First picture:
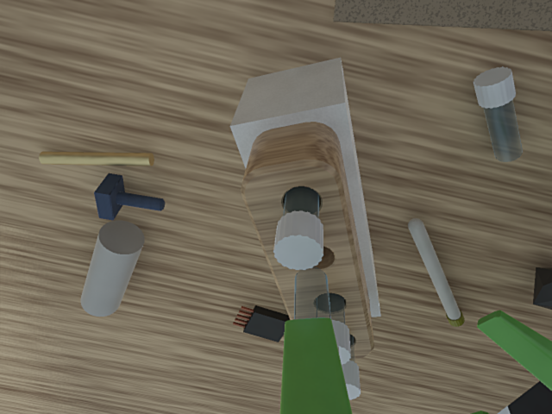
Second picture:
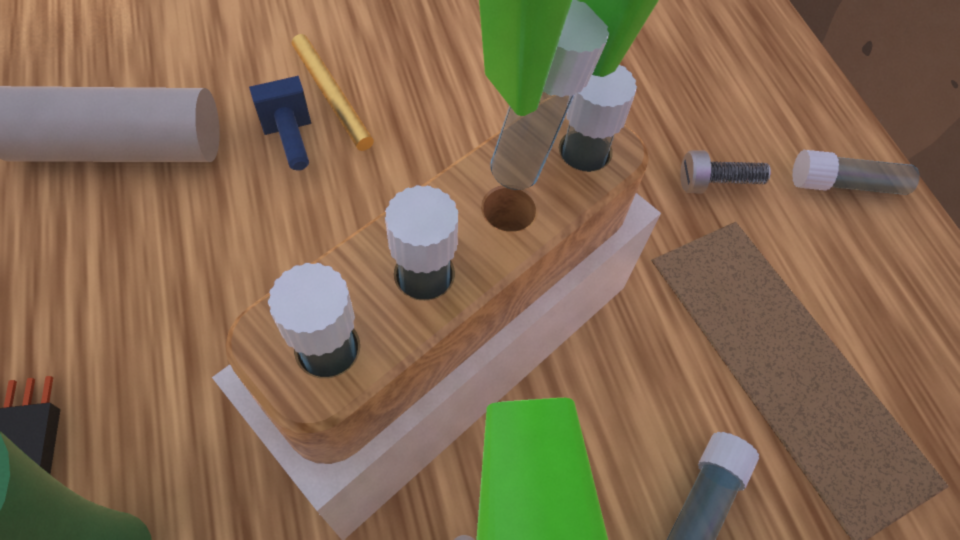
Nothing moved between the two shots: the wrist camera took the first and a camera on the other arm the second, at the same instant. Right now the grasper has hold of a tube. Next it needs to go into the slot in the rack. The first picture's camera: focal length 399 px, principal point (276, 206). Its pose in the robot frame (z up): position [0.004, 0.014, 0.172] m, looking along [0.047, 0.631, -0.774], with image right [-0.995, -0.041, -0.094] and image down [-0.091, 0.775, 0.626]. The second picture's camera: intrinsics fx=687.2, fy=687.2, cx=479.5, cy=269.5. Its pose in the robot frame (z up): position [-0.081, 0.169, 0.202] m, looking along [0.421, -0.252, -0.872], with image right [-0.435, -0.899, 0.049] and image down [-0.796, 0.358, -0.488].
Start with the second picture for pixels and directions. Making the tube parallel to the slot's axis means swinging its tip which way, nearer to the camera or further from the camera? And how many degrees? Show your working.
If it were straight, the tube would be seen about 38° from end-on
It's seen about 41° from end-on
Its tail end leans 41 - 38 = 3° further from the camera, so its tip points nearer to the camera
So: 3° further
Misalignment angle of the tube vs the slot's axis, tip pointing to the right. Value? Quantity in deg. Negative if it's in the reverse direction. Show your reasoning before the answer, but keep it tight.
Tip at (513, 171)
30 mm back along its center line: (553, 68)
If it were straight, that would be at (529, 70)
The difference has a component of 23.6 px to the right
At about 5.51 px/mm, that's 23.6 / 5.51 = 4.3 mm
Its tail end leans asin(4.3 / 30) = 8° that way, so its tip points to the left
So: -8
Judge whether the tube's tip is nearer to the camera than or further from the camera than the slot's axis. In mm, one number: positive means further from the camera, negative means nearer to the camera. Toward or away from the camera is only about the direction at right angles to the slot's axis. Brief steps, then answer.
The second picture: tip at (513, 171), slot at (509, 208)
The first picture: tip at (310, 278), slot at (317, 258)
Let g be the gap along the axis, d the offset away from the second picture's camera, and s the offset to the right in the second picture
s ≈ -0.4 mm
In the second picture it looks 7.9 mm out along the axis: 0.57 g + 0.82 d = 7.9
In the first picture it looks 6.6 mm out along the axis: 0.72 g - 0.44 d - 0.53 s = 6.6
Solving: g = 10.4 mm, d = 2.4 mm
So: 2.4
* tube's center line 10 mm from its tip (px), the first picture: (311, 298)
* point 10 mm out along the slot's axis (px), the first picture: (317, 279)
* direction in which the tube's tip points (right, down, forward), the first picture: [0.05, -0.51, 0.86]
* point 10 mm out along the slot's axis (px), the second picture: (513, 181)
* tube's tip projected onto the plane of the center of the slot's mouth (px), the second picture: (509, 199)
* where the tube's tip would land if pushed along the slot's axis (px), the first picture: (311, 255)
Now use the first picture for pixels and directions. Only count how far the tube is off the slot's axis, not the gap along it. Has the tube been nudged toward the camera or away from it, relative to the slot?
Toward it
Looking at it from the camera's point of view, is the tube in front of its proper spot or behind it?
front
